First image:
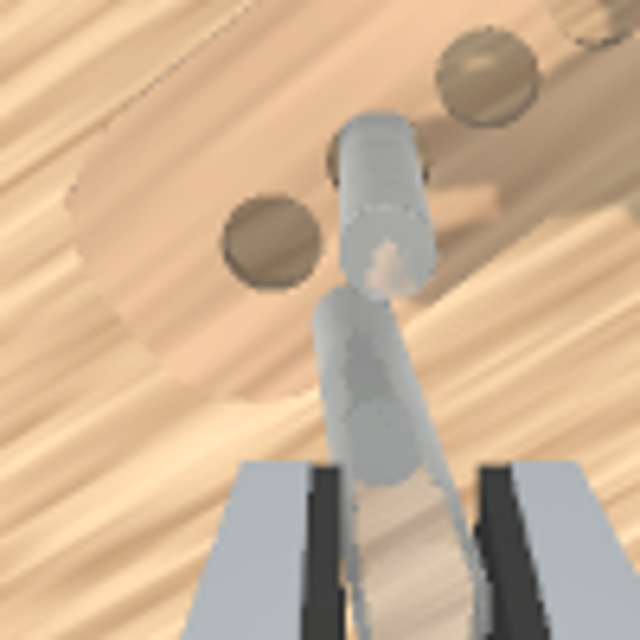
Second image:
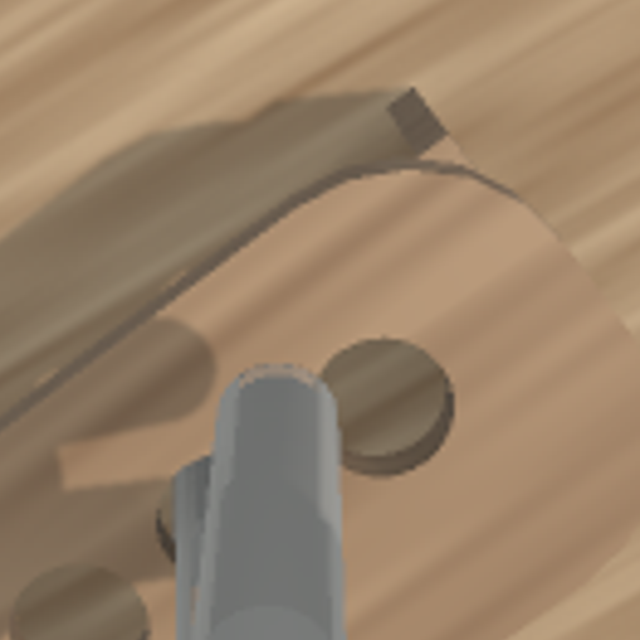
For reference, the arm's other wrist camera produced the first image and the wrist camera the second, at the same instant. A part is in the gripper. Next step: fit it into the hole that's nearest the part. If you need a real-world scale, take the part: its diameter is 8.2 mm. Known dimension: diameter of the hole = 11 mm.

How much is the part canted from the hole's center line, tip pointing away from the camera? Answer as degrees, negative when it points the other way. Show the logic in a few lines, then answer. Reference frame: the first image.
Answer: If it were straight, the part would be seen about 17° from end-on
It's seen about 14° from end-on
Its tail end leans 17 - 14 = 3° closer to the camera, so its tip points farther from the camera
Final answer: 3

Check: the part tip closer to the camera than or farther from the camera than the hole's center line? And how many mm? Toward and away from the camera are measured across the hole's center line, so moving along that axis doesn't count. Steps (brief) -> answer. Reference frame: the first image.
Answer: The first image: tip at [352, 321], hole at [272, 243]
The second image: tip at [277, 415], hole at [382, 408]
Let g be the gap along the axis, d the offset away from the first image's camera, and s the offset to the right in the first image
s ≈ 8.9 mm
In the first image it looks 6.2 mm out along the axis: 0.26 g + 0.96 d - 0.1 s = 6.2
In the second image it looks -1.7 mm out along the axis: 0.29 g - 0.88 d - 0.38 s = -1.7
Solving: g = 15.5 mm, d = 3.2 mm
Final answer: farther, 3.2 mm

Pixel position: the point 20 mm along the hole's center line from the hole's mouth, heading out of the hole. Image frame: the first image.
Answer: [262, 296]

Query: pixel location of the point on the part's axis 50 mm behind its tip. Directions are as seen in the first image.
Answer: [395, 495]

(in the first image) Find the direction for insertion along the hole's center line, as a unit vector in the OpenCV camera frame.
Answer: [0.02, -0.37, 0.93]

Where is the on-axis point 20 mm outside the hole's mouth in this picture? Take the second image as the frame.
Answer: [408, 491]

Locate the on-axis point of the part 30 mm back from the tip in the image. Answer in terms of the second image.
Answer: [271, 596]

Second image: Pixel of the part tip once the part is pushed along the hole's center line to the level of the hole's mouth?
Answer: [267, 357]

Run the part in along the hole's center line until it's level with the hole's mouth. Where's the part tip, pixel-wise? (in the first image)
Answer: [352, 278]
